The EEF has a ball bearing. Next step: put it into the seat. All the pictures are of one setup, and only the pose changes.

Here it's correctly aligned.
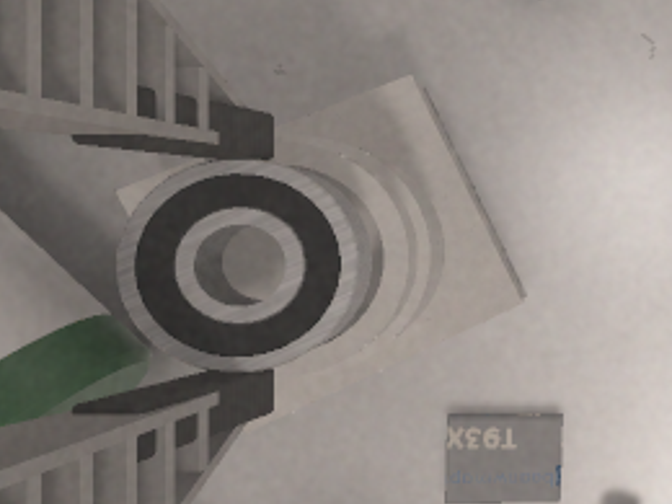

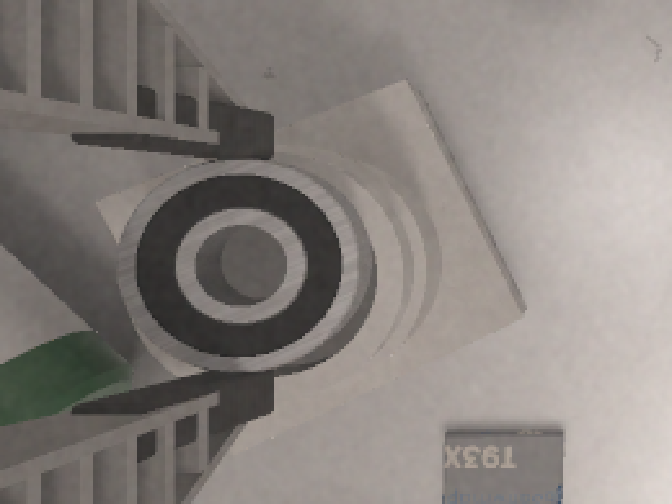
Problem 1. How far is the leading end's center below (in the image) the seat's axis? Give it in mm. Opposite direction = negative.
-2

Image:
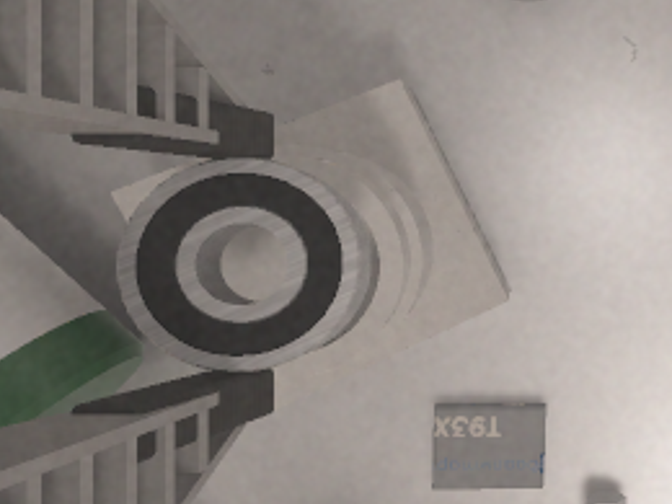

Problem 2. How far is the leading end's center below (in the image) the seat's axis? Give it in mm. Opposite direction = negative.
-2

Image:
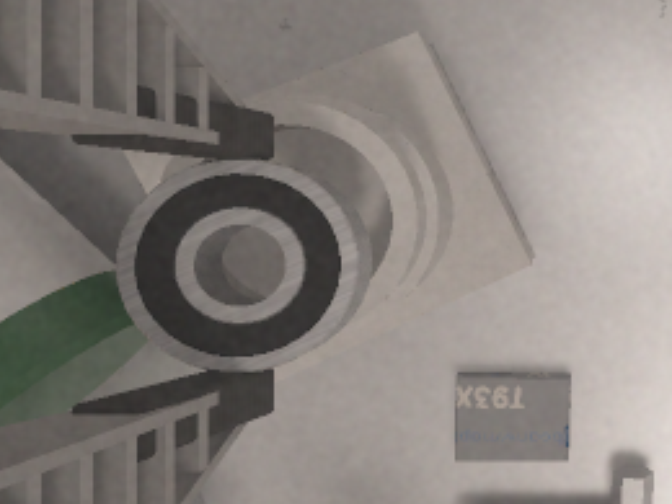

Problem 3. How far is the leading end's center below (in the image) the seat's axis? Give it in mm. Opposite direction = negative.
6

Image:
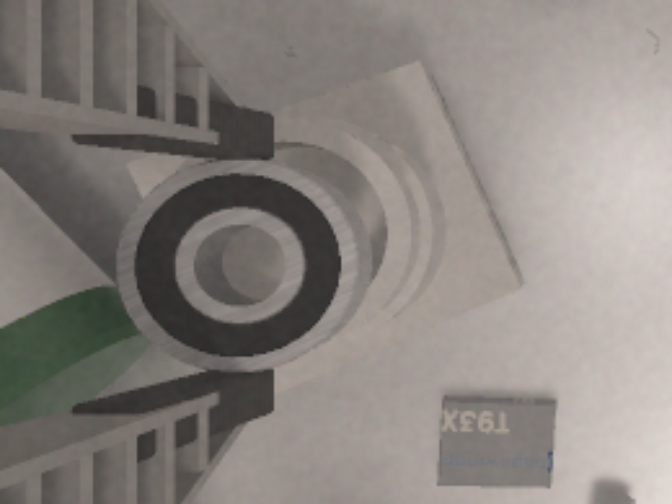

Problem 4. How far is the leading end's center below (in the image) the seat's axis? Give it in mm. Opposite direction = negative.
4

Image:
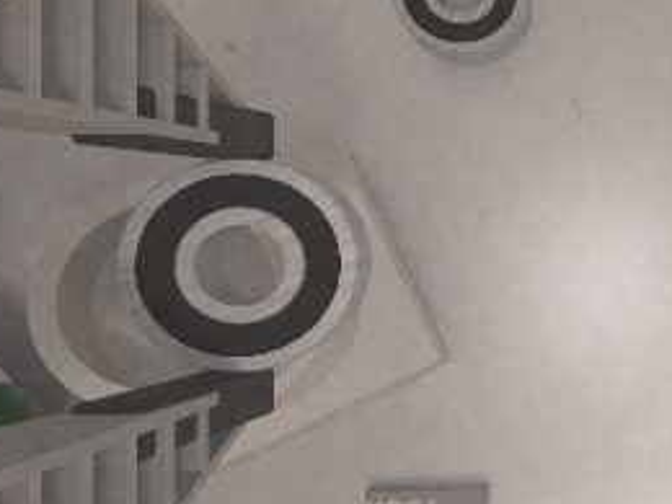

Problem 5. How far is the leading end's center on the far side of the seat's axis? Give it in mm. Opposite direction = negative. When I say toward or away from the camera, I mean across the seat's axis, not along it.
-14

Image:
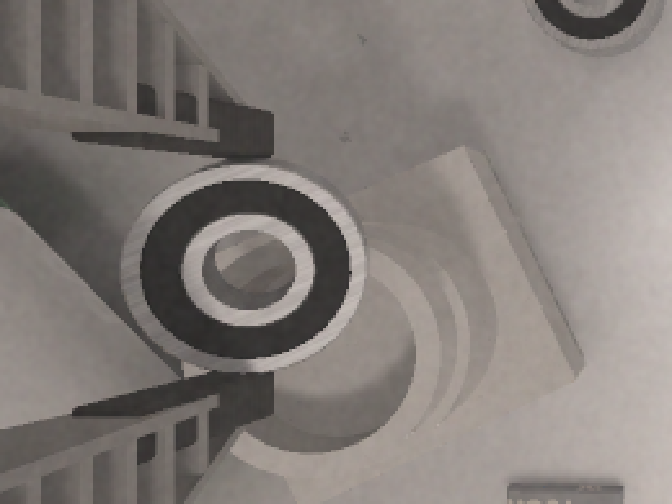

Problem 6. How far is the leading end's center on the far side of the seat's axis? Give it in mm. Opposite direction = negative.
3

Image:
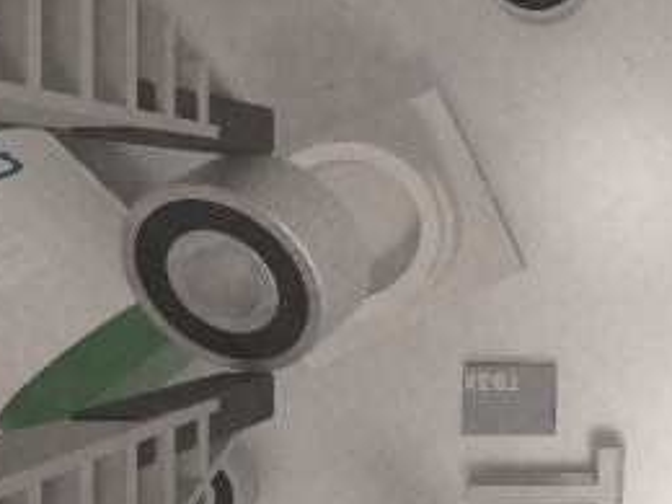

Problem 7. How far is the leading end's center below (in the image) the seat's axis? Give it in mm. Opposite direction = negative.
2
